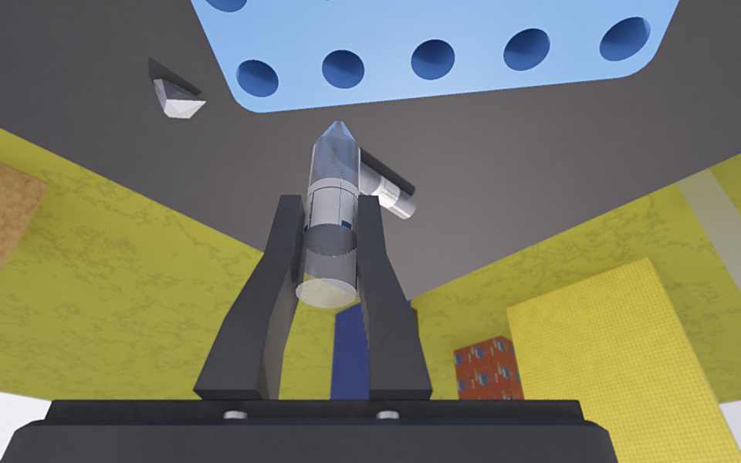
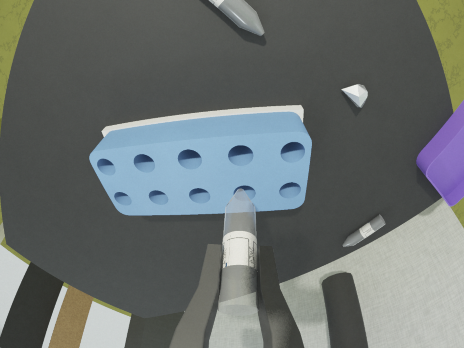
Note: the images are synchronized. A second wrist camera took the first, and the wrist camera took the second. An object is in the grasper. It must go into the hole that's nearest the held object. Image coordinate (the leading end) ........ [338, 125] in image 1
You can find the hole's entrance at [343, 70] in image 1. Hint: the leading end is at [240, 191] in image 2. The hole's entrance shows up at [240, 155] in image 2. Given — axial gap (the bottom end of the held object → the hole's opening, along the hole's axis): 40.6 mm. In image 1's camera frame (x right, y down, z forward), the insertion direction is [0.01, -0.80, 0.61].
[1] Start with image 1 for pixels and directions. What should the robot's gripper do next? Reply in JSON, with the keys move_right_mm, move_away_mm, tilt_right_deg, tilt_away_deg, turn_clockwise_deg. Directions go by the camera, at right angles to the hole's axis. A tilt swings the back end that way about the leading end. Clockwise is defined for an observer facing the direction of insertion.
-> {"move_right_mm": -0.1, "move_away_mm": 0.0, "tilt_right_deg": -1, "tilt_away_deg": 0, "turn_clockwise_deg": 0}
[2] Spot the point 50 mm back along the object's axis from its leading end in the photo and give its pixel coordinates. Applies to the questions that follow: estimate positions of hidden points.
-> [332, 219]
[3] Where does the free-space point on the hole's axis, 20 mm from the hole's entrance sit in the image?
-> [341, 95]
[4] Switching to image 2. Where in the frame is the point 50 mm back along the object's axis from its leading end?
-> [239, 257]
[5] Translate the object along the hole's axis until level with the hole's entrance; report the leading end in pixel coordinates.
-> [240, 155]
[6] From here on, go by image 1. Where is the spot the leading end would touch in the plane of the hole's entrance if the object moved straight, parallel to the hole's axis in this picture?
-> [343, 70]
